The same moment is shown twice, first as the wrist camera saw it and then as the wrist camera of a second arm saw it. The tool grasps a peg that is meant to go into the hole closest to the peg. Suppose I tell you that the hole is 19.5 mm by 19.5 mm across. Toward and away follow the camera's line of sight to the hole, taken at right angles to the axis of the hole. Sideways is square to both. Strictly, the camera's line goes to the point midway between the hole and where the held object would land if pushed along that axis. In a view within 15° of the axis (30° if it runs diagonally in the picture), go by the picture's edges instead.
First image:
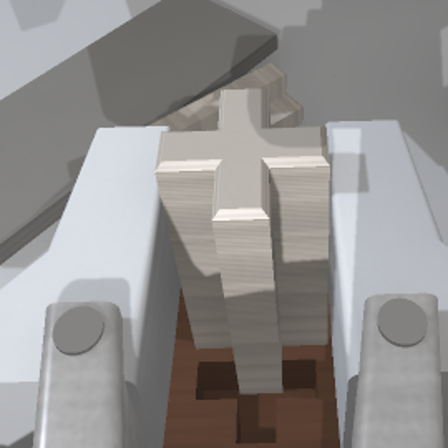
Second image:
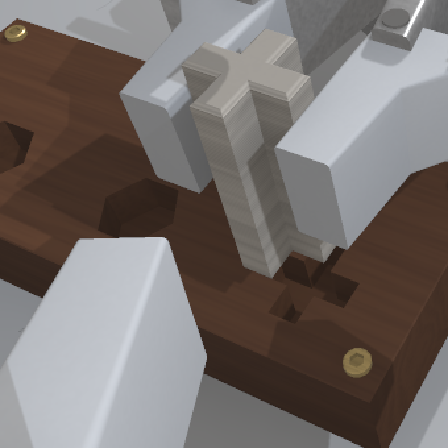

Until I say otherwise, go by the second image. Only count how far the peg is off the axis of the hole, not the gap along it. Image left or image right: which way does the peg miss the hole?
Image left

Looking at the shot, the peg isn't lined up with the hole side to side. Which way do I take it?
Right

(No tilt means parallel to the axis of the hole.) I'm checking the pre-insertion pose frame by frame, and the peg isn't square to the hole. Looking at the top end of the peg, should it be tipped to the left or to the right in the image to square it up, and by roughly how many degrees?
To the left, about 2°

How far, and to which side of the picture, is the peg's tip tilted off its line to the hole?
2° to the left
